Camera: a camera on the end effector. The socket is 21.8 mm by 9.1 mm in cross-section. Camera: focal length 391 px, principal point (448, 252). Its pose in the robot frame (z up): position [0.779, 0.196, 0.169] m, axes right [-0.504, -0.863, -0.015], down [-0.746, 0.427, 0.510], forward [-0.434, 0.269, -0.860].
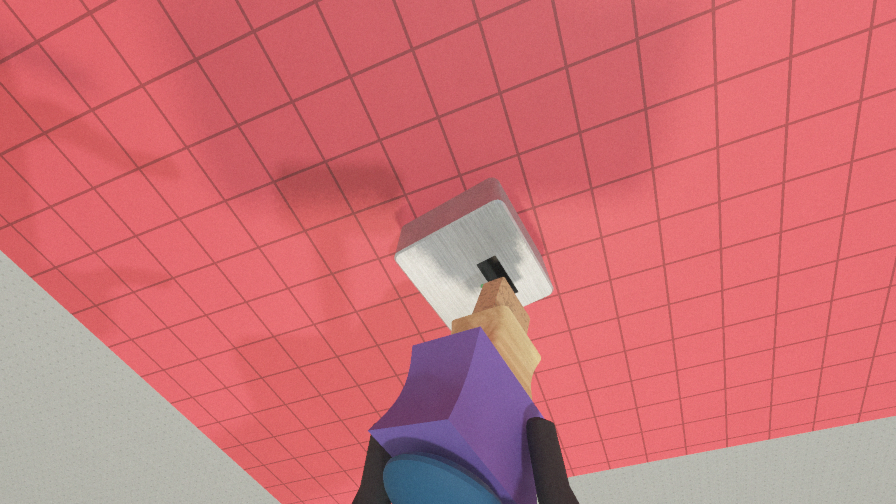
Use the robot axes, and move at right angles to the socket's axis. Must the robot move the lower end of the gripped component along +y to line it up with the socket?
Yes
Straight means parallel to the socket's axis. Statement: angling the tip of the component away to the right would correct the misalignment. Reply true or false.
false
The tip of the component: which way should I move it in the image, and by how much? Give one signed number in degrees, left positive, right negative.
17°
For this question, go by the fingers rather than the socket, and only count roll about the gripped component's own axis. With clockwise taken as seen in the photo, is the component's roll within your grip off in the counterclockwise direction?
Yes
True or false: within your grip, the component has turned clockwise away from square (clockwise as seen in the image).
False
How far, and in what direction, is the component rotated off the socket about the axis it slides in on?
2 degrees counterclockwise
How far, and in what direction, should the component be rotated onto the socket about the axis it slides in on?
2 degrees clockwise
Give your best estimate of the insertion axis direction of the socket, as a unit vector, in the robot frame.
[0.00, 0.00, -1.00]
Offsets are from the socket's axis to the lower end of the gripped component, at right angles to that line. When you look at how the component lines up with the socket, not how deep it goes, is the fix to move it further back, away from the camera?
Yes
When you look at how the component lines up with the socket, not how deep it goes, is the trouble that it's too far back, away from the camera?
No
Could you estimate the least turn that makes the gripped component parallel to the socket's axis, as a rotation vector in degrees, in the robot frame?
[16, -6, 0]
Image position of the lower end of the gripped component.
(507, 300)
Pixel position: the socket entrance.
(497, 278)
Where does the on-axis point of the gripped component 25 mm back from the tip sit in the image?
(494, 346)
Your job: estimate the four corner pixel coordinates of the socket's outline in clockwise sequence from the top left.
(476, 264), (495, 255), (518, 291), (500, 300)
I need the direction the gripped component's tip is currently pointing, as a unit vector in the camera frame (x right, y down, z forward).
[0.30, -0.52, 0.80]
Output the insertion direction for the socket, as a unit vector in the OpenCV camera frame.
[0.01, -0.51, 0.86]
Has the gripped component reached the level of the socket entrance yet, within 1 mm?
No
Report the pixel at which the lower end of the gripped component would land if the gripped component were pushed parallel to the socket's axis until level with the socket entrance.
(502, 276)
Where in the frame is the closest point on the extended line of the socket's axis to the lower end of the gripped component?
(501, 302)
